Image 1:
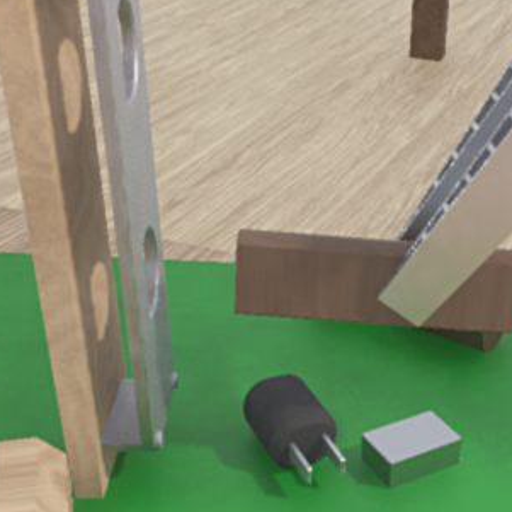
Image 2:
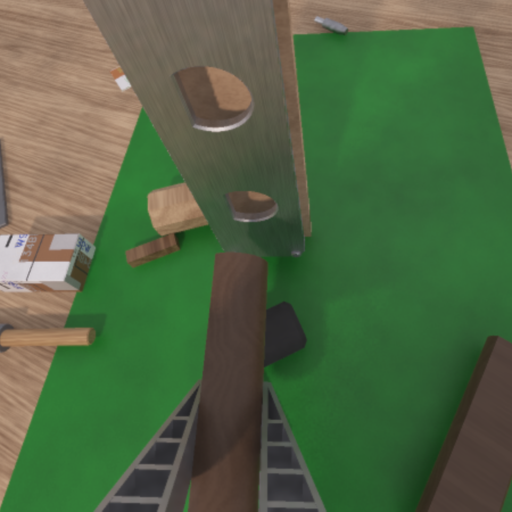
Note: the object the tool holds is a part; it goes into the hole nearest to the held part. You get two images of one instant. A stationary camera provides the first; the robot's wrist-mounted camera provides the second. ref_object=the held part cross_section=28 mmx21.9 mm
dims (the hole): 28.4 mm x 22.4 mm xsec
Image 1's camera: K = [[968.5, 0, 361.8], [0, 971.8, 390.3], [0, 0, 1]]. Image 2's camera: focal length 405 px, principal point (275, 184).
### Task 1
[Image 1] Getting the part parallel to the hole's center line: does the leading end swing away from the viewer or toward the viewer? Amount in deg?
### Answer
Away, 1 degree

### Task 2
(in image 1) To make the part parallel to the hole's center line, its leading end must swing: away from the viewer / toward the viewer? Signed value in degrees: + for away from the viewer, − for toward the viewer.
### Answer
1

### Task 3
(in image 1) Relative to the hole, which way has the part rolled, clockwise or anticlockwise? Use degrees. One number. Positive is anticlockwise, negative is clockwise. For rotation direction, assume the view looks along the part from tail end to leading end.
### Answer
-9

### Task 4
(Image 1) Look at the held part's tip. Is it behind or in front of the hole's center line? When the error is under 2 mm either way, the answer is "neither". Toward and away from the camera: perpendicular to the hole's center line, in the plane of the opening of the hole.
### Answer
In front

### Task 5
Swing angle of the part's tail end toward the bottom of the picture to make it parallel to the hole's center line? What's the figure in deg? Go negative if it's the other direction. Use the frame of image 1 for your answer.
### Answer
-3

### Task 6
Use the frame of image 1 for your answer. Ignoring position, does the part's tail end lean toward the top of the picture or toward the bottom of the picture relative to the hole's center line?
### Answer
Down
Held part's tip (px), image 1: (237, 271)
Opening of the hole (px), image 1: (150, 272)
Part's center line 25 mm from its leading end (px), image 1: (313, 276)
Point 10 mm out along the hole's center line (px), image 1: (180, 272)
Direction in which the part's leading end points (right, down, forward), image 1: [-1.00, -0.07, -0.06]
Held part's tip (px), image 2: (236, 263)
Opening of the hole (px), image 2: (246, 207)
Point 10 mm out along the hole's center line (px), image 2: (245, 226)
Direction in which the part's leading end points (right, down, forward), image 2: [0.03, -0.87, 0.49]
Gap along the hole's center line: 29 mm
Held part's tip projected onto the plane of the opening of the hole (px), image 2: (241, 205)
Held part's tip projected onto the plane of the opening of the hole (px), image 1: (148, 269)

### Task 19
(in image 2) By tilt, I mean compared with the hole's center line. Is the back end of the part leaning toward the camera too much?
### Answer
No

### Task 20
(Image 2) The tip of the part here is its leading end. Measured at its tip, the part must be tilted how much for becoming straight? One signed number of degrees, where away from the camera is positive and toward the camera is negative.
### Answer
+3°
